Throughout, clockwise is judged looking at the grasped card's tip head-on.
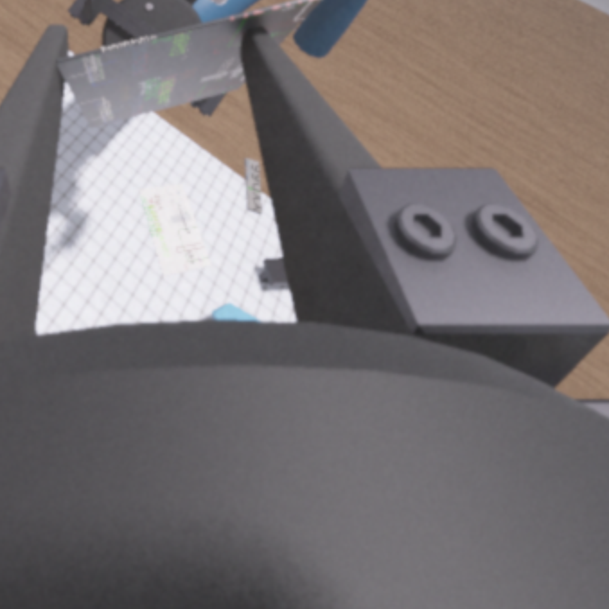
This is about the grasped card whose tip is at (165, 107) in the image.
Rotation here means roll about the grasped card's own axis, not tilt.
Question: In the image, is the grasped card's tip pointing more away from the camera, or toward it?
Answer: away

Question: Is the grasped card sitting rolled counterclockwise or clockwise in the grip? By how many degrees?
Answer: 14° clockwise

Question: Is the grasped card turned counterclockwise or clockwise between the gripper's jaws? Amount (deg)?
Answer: 14° clockwise
